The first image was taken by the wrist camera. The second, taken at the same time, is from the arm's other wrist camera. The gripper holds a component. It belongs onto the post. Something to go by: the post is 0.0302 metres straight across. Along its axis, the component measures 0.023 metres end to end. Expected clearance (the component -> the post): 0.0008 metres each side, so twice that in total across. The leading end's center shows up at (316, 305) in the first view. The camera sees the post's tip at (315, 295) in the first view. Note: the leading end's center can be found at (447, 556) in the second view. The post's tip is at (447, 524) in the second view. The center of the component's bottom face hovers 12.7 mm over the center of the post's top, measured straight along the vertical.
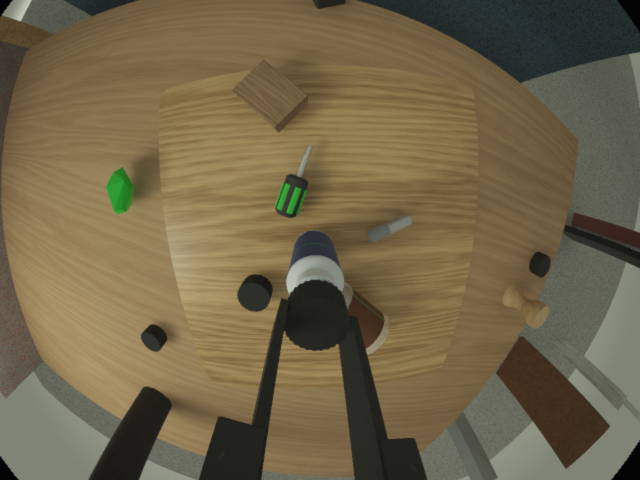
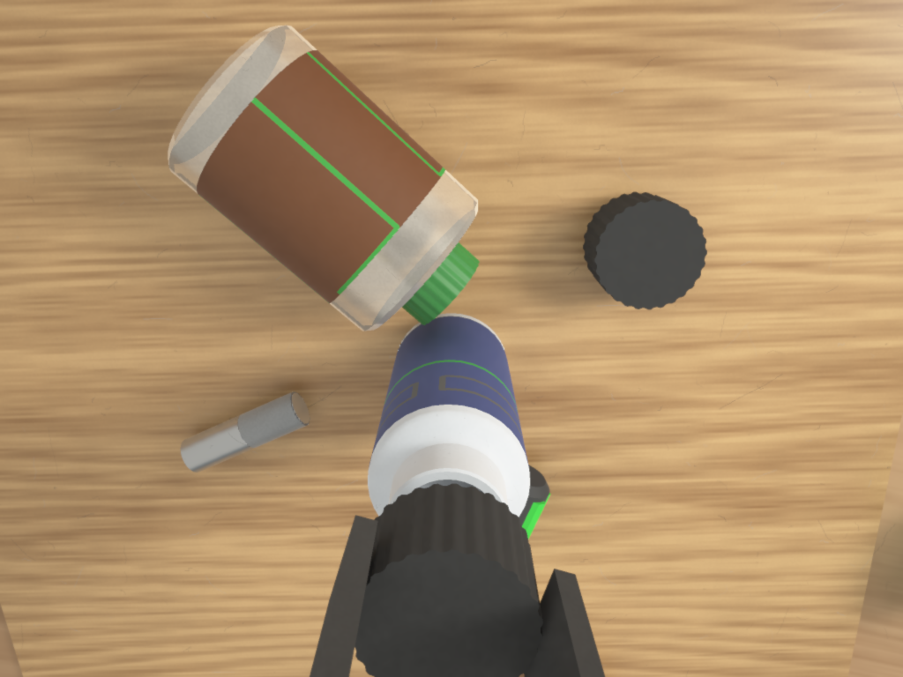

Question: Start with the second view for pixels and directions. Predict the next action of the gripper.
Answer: It's lined up and straight, so slide it straight on.

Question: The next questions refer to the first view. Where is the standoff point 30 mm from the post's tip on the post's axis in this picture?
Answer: (316, 320)

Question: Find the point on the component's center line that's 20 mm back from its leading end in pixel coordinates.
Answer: (316, 323)

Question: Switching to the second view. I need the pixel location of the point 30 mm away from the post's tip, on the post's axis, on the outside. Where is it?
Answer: (445, 612)

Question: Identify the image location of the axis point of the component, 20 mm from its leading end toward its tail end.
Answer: (446, 620)

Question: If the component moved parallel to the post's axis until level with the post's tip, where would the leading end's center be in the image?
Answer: (448, 522)

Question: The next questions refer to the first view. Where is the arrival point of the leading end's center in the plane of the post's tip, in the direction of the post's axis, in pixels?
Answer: (315, 296)
